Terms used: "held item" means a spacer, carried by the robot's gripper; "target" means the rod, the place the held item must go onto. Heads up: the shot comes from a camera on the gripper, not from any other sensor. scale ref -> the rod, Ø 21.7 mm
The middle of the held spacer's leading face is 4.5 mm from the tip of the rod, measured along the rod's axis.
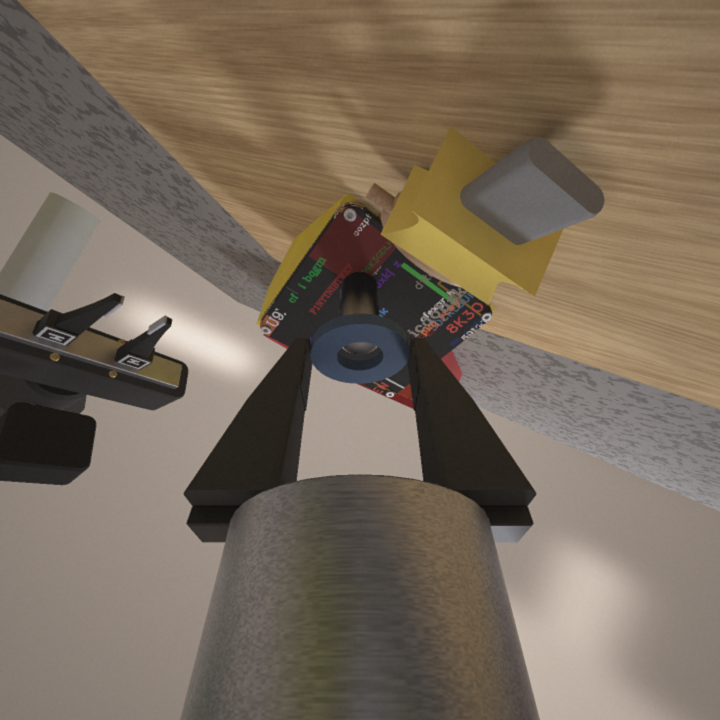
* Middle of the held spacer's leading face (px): (359, 346)
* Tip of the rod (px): (359, 340)
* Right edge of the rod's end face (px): (377, 340)
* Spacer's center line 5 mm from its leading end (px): (360, 354)
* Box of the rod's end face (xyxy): [340, 326, 377, 354]
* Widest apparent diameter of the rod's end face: 37 px
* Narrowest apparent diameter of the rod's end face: 28 px
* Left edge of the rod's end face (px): (340, 340)
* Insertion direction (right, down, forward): [0.00, -0.69, 0.72]
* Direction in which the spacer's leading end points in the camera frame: [-0.03, -0.80, 0.59]
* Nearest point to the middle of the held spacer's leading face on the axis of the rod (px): (359, 346)
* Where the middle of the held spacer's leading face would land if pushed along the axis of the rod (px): (359, 340)
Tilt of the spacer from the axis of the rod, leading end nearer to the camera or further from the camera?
Nearer
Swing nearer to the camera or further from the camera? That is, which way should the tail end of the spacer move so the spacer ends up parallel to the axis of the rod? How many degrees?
Nearer, 9.5°
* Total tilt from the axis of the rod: 9.7°
